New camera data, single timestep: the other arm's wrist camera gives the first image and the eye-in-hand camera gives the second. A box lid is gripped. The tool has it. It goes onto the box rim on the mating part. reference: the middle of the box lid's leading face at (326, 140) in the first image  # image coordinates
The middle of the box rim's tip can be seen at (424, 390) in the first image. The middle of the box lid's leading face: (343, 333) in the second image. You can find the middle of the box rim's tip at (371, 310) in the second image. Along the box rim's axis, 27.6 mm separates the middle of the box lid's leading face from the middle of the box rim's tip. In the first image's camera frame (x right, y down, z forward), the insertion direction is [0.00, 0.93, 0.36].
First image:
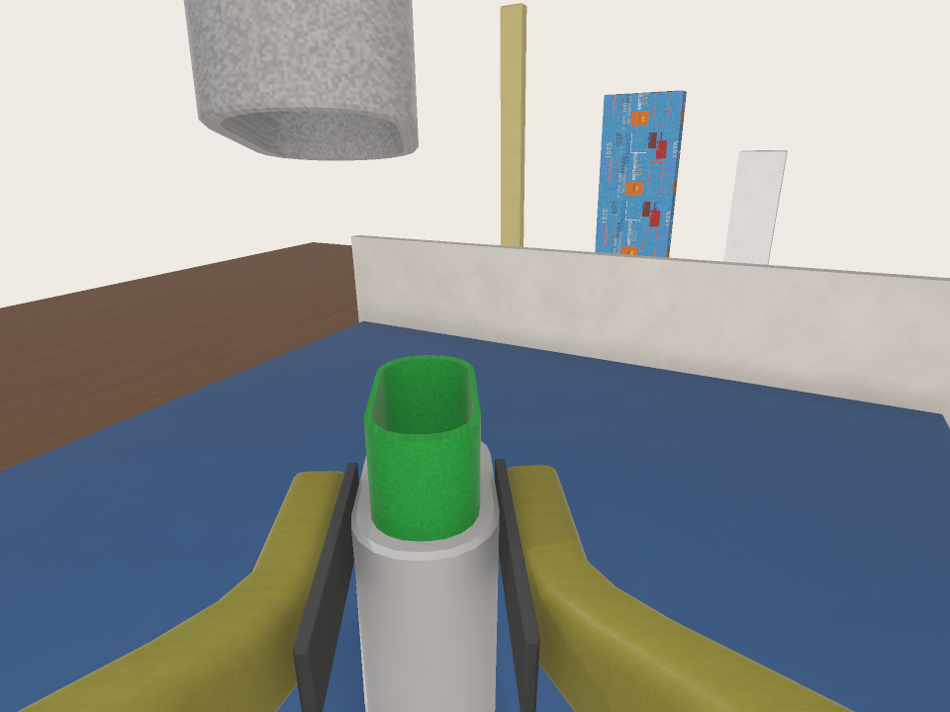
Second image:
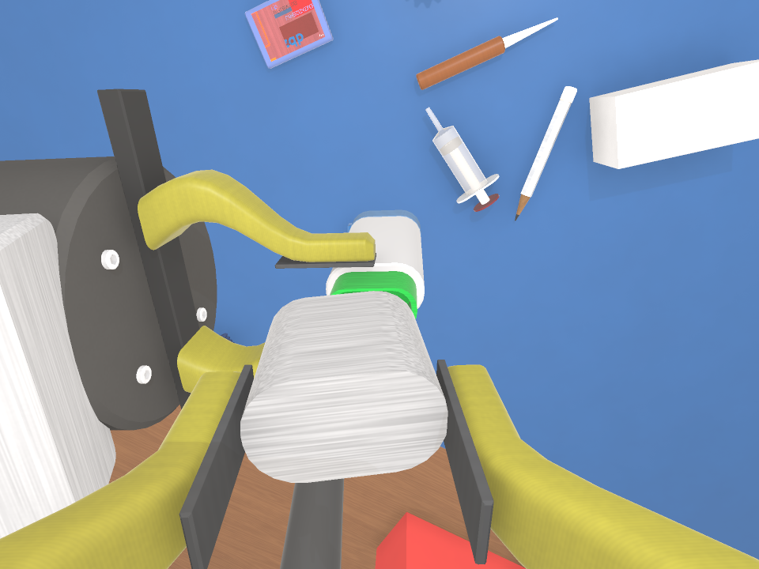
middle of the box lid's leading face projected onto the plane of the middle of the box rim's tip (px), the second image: (358, 280)
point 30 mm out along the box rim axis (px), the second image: (359, 376)
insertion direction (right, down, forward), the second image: [0.06, -0.39, 0.92]

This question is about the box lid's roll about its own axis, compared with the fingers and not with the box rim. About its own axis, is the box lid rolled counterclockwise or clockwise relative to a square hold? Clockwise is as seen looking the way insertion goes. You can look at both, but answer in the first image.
counterclockwise

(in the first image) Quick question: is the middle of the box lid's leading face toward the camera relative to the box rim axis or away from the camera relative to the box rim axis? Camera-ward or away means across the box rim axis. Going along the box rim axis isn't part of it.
toward

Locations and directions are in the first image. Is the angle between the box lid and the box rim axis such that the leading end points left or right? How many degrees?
0°
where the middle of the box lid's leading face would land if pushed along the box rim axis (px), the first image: (348, 402)
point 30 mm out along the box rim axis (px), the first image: (415, 115)

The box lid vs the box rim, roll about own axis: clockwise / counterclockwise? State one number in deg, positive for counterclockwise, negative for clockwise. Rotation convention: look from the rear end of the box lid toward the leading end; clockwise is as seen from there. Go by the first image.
1
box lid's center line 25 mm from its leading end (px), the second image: (345, 413)
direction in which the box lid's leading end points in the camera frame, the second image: [-0.09, -0.36, 0.93]

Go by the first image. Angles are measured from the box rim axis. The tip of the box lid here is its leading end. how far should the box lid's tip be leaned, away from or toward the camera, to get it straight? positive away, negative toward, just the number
+9°
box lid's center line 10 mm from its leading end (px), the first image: (317, 25)

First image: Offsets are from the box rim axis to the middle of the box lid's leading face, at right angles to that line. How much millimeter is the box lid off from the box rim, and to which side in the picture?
9 mm to the left

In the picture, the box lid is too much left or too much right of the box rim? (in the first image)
Too much left

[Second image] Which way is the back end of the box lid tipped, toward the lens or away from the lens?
Toward the lens

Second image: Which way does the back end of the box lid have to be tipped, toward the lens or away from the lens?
Away from the lens
